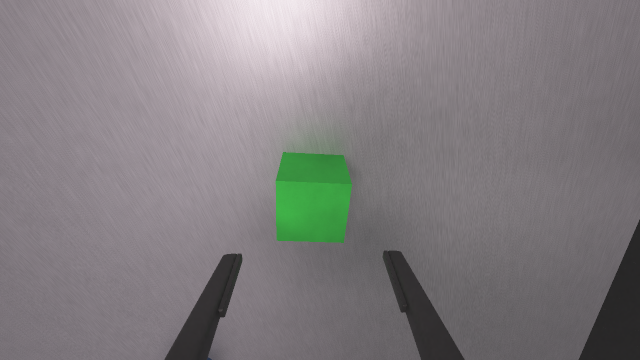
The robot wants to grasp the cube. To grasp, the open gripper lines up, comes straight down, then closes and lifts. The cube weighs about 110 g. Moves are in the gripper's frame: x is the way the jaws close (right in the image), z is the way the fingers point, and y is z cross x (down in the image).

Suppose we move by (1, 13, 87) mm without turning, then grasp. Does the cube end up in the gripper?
Yes.

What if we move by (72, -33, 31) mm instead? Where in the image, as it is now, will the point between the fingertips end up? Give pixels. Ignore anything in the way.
(441, 167)

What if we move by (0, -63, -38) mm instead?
(312, 179)
